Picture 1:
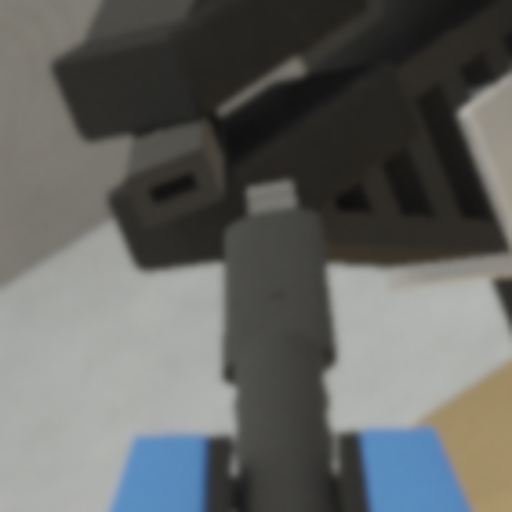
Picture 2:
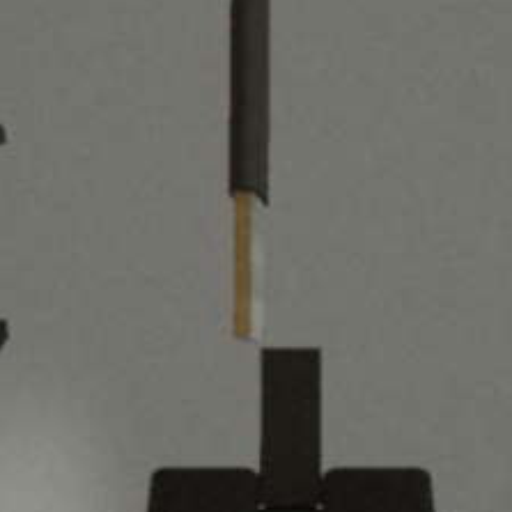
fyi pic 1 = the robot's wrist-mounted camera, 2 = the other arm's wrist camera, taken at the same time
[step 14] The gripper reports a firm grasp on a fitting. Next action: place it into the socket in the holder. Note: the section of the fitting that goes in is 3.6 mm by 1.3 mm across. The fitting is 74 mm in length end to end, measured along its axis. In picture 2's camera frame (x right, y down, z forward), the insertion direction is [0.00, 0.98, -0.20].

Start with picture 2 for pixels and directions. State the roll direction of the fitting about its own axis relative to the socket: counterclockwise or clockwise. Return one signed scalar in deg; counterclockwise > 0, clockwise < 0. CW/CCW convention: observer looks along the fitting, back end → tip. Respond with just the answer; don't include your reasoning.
-12
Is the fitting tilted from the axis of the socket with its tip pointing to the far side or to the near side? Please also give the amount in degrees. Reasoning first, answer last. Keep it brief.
Tip at (248, 339)
20 mm back along its center line: (249, 77)
If it were straight, that would be at (249, 77)
The difference has a component of 0.0 px to the far side
At about 4.21 px/mm, that's 0.0 / 4.21 = 0.0 mm
Its back end leans asin(0.0 / 20) = 0° that way
Answer: 0°
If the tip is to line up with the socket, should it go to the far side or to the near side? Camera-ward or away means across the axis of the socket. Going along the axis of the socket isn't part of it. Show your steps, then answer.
Picture 2: tip at (248, 339), socket at (290, 352)
Picture 1: tip at (271, 191), socket at (173, 188)
Let g be the gap along the axis, d the offset away from picture 2's camera, and s the offset to the right in picture 2
s ≈ -3.2 mm
In picture 2 it looks 0.9 mm out along the axis: 0.99 g - 0.11 d = 0.9
In picture 1 it looks 7.8 mm across the axis (right is positive): -0.87 d - 0.49 s = 7.8
Solving: g = 0.1 mm, d = -7.2 mm
Answer: far side
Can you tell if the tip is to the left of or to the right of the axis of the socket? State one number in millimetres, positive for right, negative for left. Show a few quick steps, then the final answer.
Tip at (248, 339), socket at (290, 352)
Gap along the axis ≈ 0.1 mm
Pushed straight in, it lands at (248, 341)
Its miss has a component of 42.8 px left
Scale that way ≈ 13.25 px/mm
Offset = 42.8 / 13.25 = 3.2 mm
Answer: -3.2
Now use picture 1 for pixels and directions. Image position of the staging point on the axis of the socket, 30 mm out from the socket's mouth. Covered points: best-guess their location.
(161, 300)
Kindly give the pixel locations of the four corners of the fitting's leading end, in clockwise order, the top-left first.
(247, 187), (292, 179), (294, 195), (250, 203)
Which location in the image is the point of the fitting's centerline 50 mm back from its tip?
(281, 404)
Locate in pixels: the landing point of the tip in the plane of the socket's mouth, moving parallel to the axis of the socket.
(271, 190)
